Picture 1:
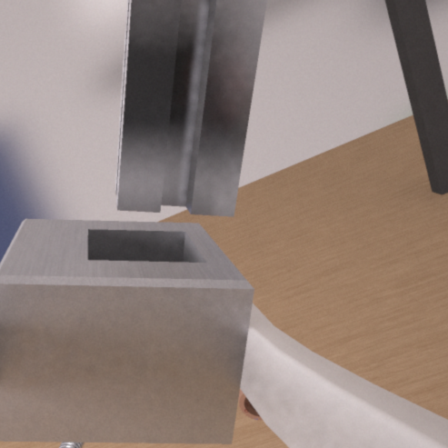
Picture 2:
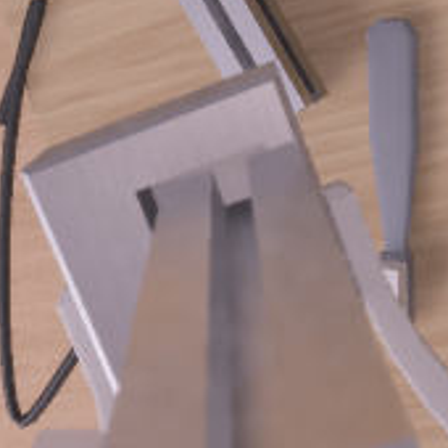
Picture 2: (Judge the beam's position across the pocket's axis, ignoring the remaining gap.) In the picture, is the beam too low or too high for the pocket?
It's too high in the picture.
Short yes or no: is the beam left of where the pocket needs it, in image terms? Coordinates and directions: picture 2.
No
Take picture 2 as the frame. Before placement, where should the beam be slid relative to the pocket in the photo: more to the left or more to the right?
It should be slid more to the left.
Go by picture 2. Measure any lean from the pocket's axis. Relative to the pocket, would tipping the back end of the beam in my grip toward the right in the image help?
No
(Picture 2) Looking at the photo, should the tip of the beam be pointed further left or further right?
It should be pointed further right.
